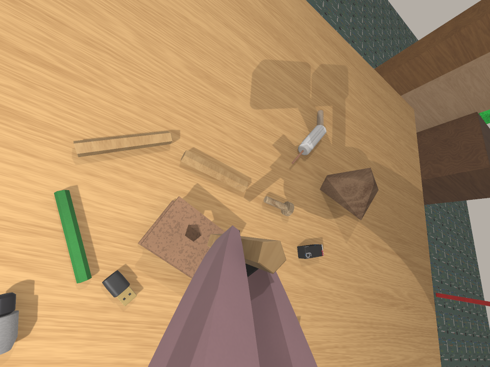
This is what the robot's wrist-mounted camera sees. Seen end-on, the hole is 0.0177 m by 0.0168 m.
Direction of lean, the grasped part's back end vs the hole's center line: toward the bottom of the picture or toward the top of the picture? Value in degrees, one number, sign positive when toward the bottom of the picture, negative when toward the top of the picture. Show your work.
Tip at [215, 241]
50 mm back along its center line: [239, 247]
If it were straight, that would be at [248, 242]
The difference has a component of 4.5 px toward the bottom of the picture
At about 1.66 px/mm, that's 4.5 / 1.66 = 2.7 mm
Its back end leans asin(2.7 / 50) = 3° that way, so its tip points toward the top of the picture
Final answer: 3

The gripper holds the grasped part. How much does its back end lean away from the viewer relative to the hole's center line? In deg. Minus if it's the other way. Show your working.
If it were straight, the grasped part would be seen about 24° from end-on
It's seen about 17° from end-on
Its back end leans 24 - 17 = 7° toward the viewer, so its tip points away from the viewer
Final answer: -7

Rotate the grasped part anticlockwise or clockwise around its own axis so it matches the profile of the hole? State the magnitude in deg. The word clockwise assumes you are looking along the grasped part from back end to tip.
0 degrees

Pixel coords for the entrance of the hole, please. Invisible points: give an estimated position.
[193, 232]

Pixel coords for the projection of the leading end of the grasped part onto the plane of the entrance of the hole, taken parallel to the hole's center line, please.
[197, 241]
